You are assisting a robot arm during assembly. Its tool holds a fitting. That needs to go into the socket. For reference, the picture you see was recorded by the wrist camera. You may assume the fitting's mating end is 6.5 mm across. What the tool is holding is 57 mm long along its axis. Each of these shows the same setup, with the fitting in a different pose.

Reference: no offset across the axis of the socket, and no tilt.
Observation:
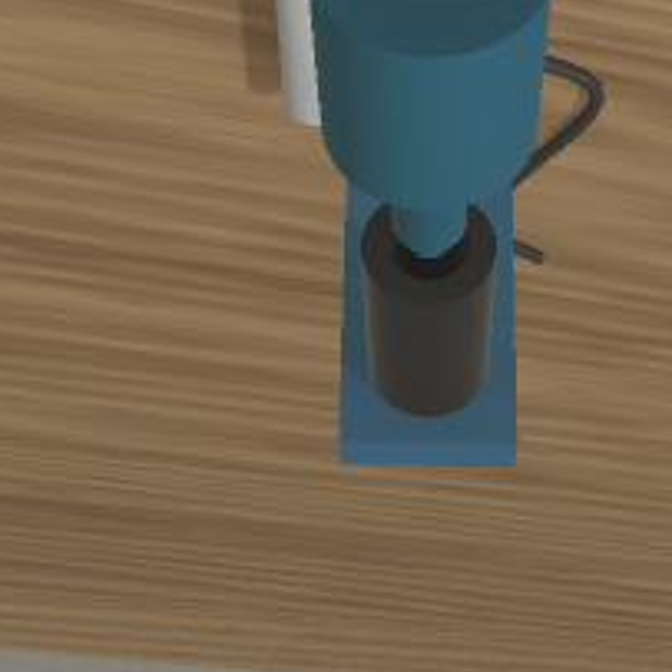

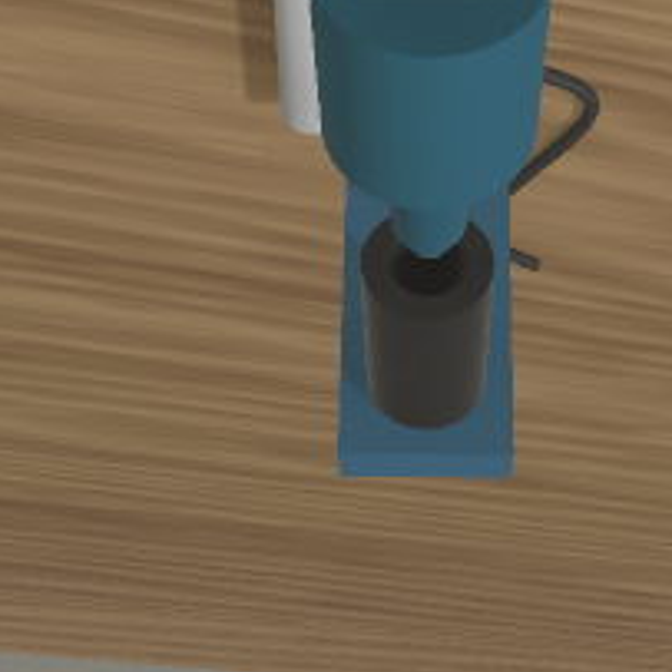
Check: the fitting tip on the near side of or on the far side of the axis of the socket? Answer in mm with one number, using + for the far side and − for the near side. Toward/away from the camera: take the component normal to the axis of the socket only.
0.0
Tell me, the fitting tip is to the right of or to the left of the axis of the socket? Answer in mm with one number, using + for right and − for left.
+0.1

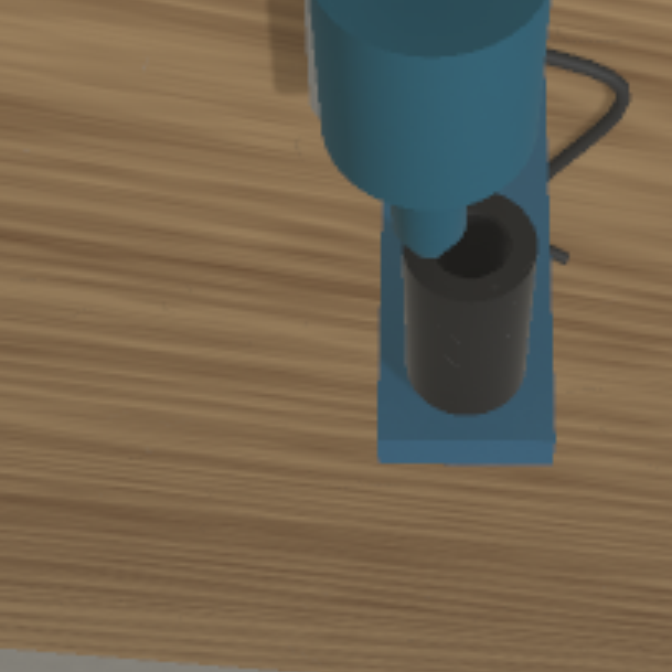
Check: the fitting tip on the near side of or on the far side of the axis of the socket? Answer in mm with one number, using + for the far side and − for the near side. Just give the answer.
-0.3
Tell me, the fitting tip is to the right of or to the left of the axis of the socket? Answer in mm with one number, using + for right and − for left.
-3.6

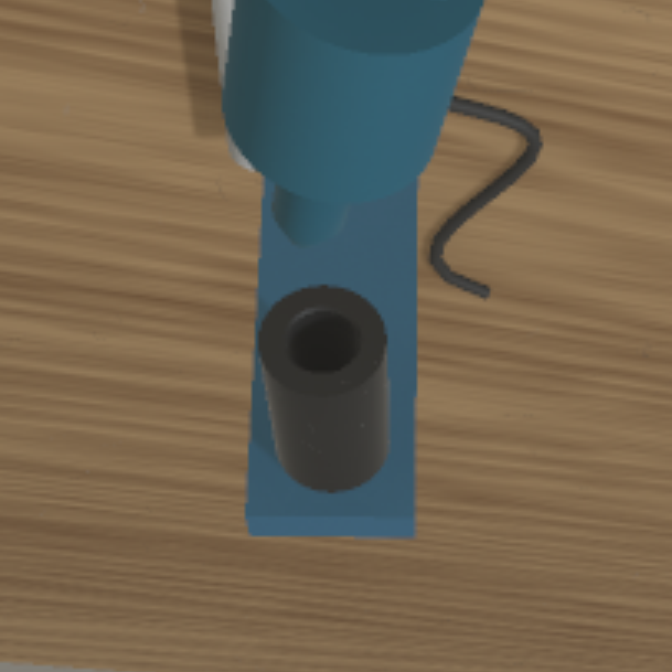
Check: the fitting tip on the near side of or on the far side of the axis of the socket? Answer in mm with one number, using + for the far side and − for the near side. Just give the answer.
+3.9
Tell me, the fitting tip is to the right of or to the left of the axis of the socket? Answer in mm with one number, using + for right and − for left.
-0.7

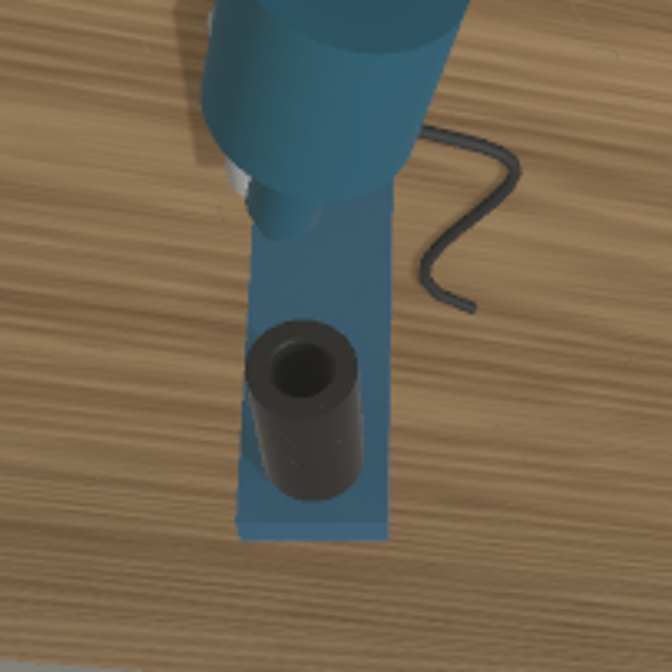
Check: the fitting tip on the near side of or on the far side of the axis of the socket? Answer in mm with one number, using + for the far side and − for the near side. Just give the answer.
-3.6

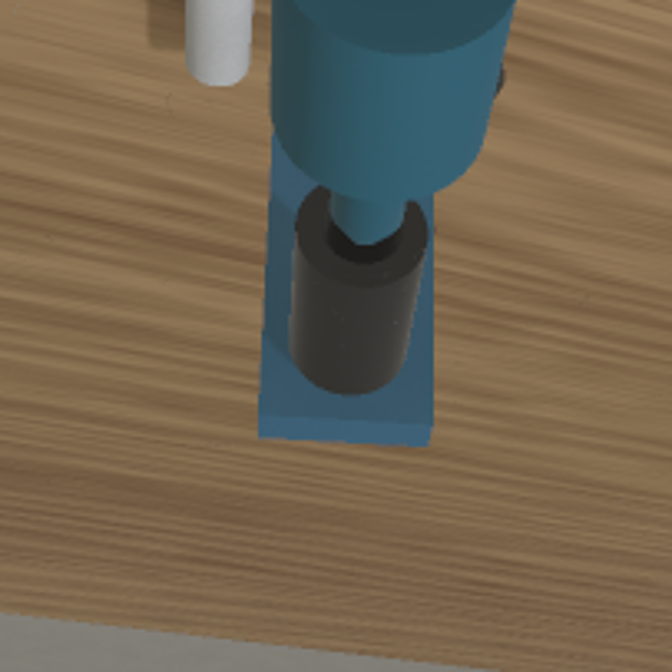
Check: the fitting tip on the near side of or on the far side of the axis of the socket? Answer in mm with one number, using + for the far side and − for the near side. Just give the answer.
-1.9
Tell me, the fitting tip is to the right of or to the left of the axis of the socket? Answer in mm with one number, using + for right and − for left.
+0.2

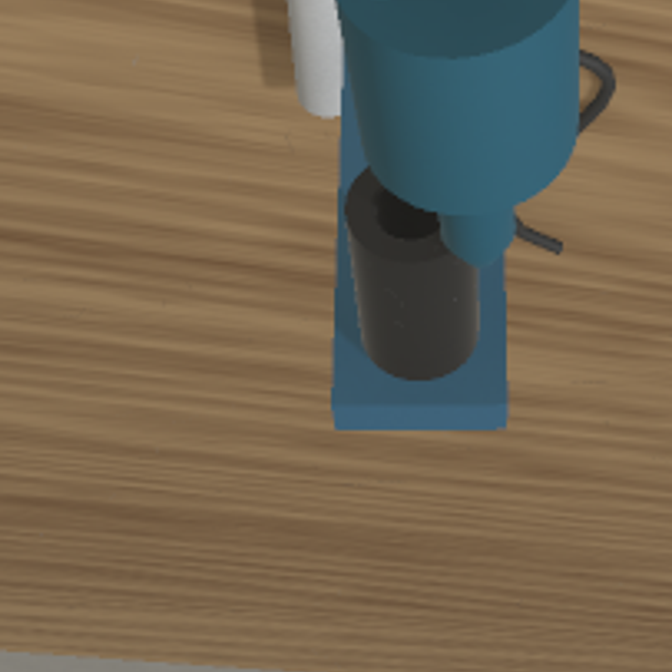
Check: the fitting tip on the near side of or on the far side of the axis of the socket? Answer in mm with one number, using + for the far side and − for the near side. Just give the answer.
-5.7
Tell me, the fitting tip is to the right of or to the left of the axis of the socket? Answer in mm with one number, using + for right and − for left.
+5.9

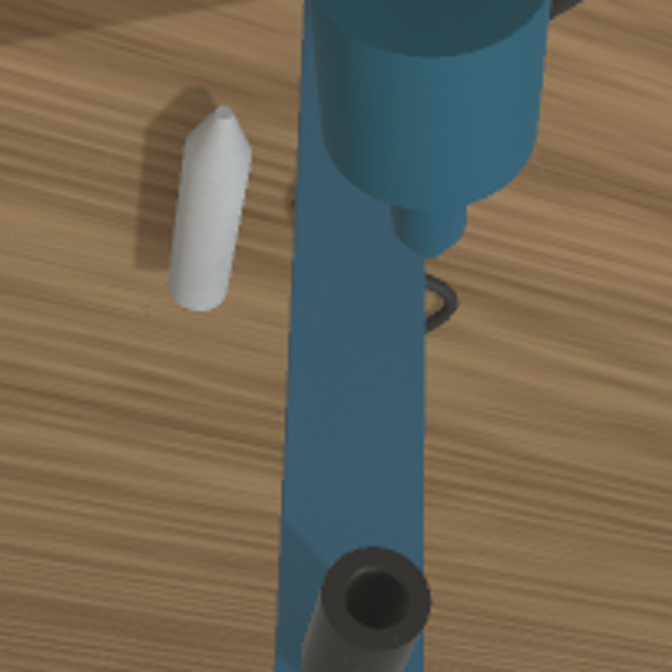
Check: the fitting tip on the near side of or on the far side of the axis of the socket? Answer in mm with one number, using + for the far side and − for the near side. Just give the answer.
+16.0
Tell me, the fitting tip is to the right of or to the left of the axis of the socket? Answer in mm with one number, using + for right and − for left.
-6.8
